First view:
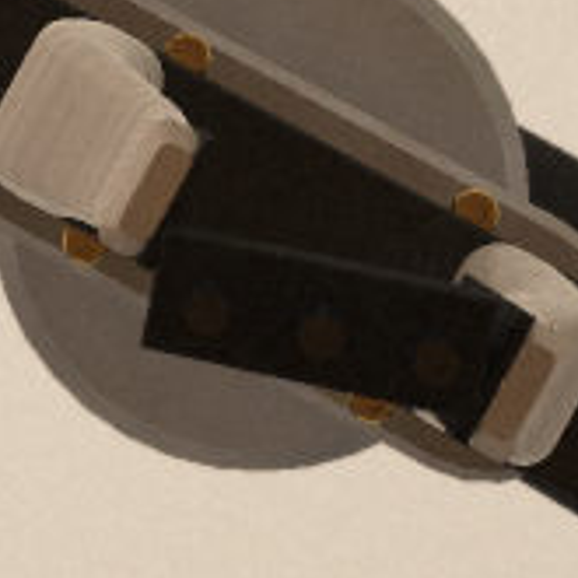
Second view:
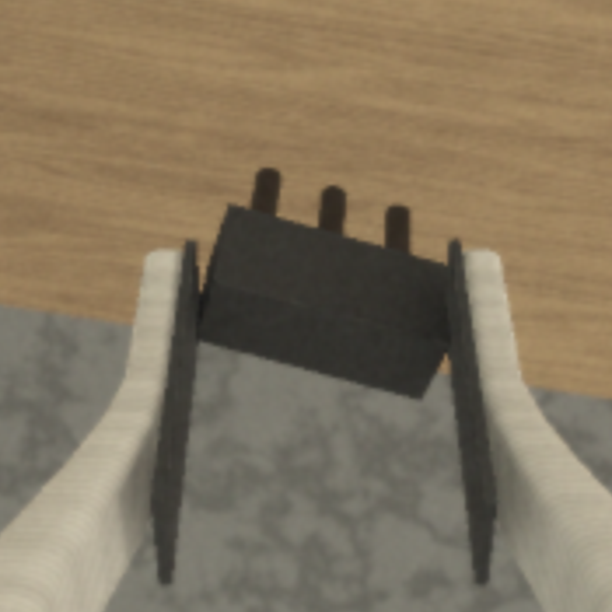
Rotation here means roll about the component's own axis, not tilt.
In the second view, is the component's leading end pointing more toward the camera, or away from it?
away

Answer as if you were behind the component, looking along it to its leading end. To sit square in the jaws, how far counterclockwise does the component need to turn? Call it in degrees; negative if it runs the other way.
16.9
